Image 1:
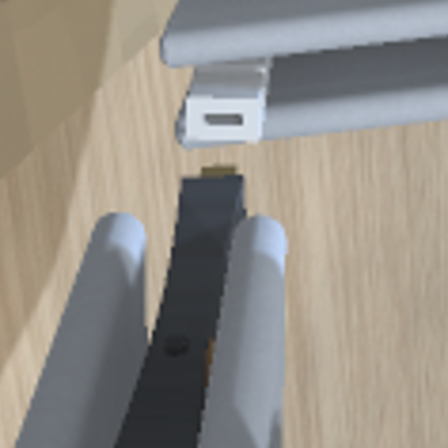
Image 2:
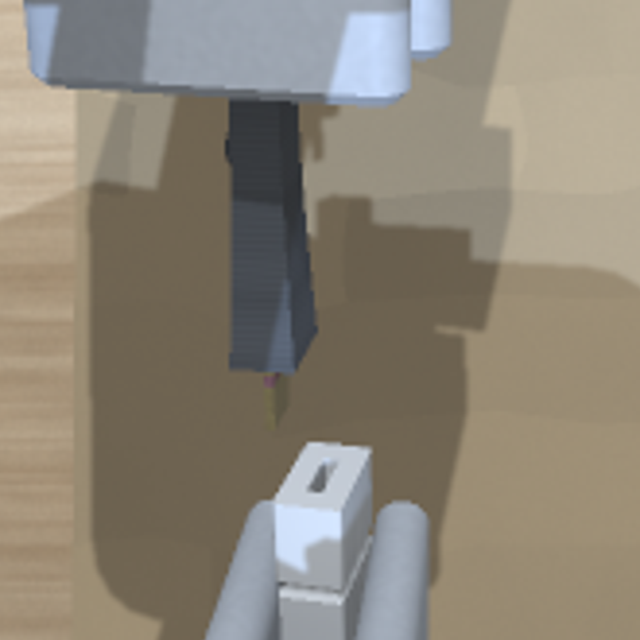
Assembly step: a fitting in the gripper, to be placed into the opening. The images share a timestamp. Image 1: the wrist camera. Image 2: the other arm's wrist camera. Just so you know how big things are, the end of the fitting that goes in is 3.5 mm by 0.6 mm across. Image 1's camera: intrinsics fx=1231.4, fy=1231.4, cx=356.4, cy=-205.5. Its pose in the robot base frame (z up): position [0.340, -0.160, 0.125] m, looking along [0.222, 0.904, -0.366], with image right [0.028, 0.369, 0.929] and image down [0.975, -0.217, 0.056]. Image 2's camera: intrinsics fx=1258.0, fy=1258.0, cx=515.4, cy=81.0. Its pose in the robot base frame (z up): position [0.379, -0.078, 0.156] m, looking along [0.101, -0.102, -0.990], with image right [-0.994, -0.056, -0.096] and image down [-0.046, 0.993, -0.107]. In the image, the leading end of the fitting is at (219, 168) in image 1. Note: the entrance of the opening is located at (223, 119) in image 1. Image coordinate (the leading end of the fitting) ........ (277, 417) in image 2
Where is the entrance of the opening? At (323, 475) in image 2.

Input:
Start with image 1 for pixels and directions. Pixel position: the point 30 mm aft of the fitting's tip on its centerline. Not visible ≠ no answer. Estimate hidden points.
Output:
(176, 376)
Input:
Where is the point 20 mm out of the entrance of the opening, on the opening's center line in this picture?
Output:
(200, 230)
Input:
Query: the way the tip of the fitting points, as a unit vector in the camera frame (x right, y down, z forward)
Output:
[0.00, -0.23, 0.97]
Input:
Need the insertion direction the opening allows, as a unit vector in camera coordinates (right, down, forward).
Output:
[-0.01, -0.22, 0.97]
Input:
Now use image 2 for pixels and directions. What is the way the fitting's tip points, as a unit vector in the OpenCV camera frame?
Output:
[-0.01, 0.96, 0.27]
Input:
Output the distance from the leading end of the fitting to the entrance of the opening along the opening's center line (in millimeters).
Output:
4 mm
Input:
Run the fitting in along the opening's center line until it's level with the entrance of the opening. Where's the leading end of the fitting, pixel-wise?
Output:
(280, 470)
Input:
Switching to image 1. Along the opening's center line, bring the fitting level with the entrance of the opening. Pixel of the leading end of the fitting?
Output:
(223, 147)
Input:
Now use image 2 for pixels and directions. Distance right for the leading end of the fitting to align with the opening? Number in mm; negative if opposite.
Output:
3
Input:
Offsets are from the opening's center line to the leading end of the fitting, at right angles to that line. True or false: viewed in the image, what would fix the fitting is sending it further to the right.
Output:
True
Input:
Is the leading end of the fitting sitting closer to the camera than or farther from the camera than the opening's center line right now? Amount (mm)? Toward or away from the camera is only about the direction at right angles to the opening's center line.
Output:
Farther, 1 mm
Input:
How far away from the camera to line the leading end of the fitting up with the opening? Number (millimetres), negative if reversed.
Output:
-1
